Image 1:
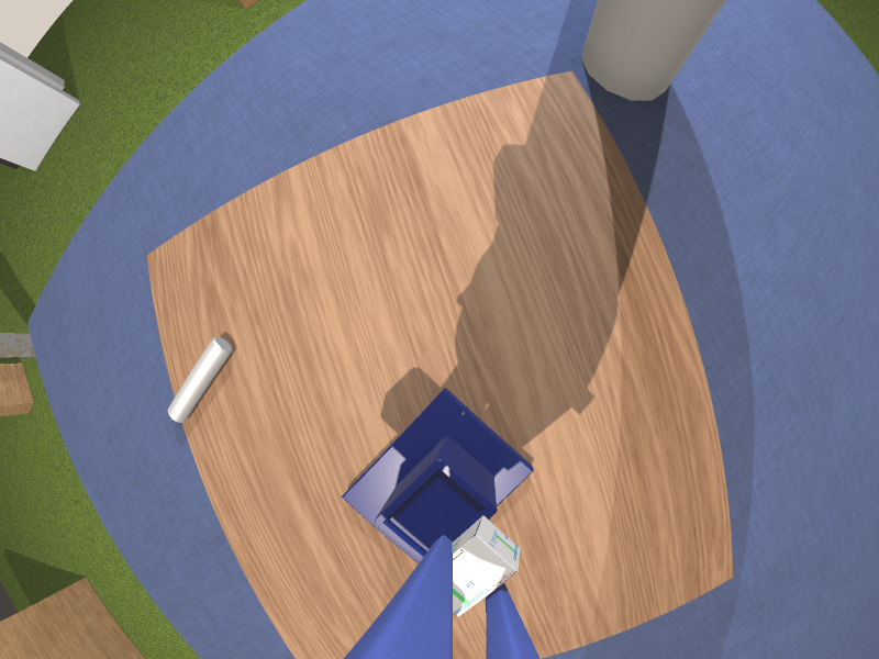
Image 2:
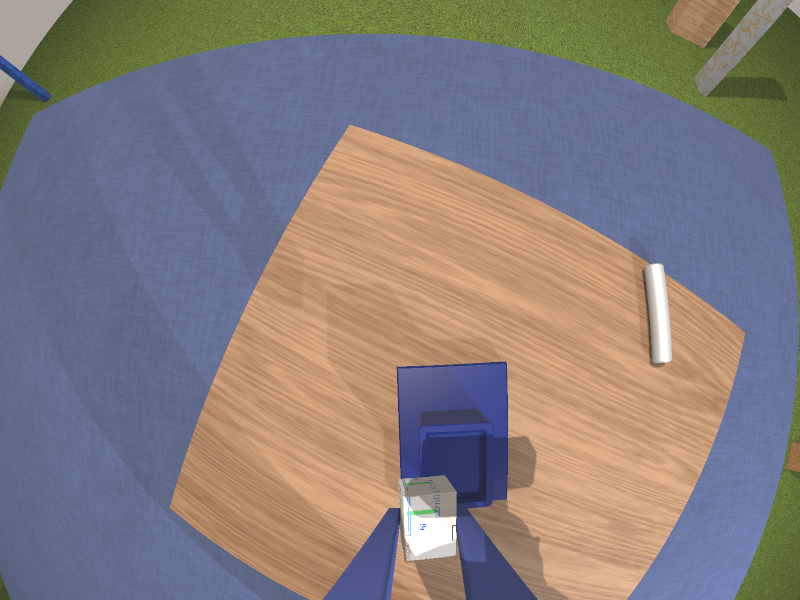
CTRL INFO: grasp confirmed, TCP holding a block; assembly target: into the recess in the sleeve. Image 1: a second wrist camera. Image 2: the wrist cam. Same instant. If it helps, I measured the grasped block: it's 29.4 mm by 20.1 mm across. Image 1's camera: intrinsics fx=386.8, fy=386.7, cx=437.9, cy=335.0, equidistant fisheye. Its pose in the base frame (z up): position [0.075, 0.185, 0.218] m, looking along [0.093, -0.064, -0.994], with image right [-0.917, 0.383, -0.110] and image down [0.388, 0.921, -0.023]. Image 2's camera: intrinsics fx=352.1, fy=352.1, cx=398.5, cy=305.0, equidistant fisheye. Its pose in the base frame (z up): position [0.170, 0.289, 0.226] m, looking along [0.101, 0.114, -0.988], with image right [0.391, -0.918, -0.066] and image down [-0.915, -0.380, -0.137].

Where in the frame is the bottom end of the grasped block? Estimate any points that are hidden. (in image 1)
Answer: x=475, y=554

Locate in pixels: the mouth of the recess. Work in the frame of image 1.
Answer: x=434, y=517

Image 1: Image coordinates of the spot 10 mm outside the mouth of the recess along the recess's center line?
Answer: x=431, y=527

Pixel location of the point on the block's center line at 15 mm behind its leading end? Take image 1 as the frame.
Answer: x=469, y=571

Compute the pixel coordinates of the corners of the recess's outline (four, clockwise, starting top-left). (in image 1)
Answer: x=386, y=522, x=439, y=472, x=483, y=510, x=429, y=558

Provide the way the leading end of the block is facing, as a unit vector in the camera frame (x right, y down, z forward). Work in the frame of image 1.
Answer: [0.23, 0.12, 0.97]

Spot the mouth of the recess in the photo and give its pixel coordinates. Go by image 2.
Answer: x=456, y=468

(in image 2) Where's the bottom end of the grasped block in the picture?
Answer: x=422, y=507

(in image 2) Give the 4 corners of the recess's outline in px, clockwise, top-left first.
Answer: x=429, y=435, x=483, y=432, x=483, y=498, x=430, y=502

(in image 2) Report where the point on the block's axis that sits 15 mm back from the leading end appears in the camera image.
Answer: x=428, y=522

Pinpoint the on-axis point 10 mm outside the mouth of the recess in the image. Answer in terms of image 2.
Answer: x=458, y=475

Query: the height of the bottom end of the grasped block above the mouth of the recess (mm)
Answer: 24

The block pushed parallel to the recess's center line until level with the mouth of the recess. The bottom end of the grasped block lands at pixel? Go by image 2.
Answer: x=422, y=487

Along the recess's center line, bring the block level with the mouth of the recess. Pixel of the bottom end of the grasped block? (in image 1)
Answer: x=476, y=527

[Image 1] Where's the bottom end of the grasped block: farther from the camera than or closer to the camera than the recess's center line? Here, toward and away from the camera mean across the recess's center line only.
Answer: Farther

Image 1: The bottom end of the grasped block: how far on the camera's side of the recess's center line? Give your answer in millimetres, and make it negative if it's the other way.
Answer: -2

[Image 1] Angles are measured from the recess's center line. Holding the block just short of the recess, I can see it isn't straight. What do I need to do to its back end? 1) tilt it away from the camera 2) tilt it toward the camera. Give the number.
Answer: 1

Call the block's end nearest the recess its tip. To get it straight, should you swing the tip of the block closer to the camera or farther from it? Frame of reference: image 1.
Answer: closer

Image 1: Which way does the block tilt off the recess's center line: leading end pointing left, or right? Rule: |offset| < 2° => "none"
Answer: Right

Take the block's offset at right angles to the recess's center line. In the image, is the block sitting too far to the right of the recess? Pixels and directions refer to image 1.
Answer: Yes

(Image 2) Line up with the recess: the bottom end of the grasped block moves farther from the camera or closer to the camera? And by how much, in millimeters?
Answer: 8 mm closer

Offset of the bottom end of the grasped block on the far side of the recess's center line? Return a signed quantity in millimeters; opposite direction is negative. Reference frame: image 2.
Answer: 8
